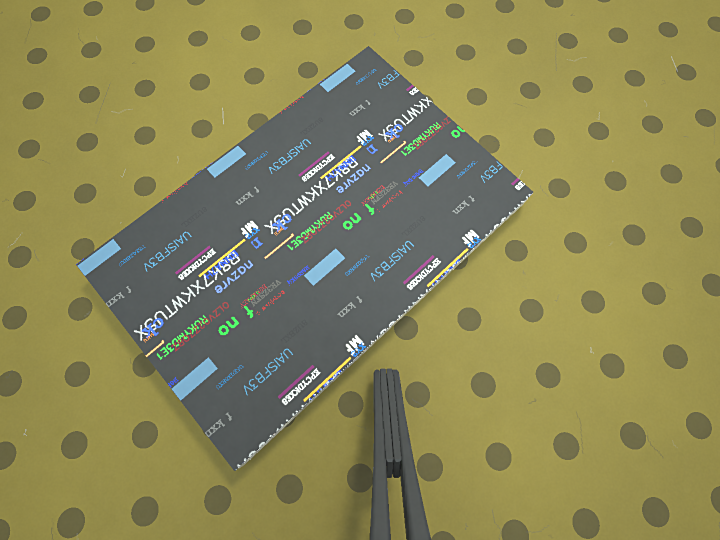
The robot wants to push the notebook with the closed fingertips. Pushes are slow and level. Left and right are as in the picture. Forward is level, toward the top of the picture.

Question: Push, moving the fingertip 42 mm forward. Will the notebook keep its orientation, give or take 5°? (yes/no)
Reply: no

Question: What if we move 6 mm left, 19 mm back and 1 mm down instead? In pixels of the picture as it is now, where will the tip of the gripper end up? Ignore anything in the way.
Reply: [368, 435]

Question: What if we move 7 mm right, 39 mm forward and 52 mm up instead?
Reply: [423, 217]
